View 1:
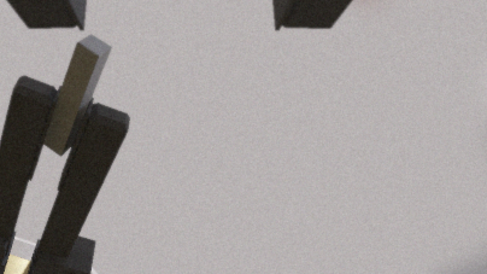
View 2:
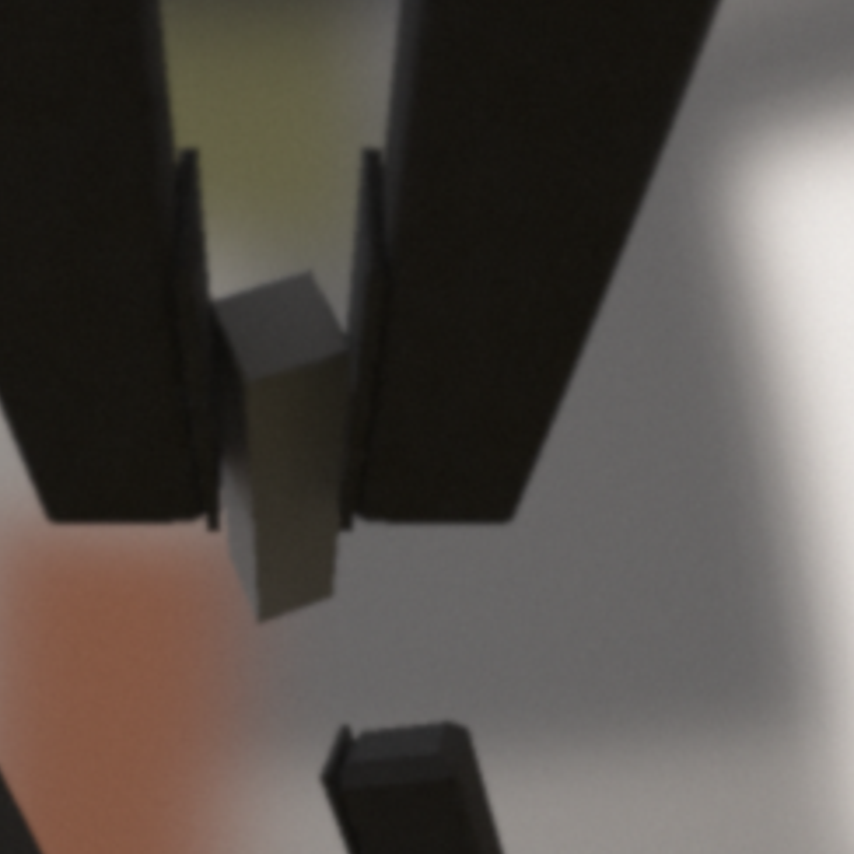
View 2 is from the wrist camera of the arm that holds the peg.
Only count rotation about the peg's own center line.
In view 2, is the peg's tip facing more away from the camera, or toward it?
Away

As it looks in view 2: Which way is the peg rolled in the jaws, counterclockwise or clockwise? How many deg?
21.5° counterclockwise
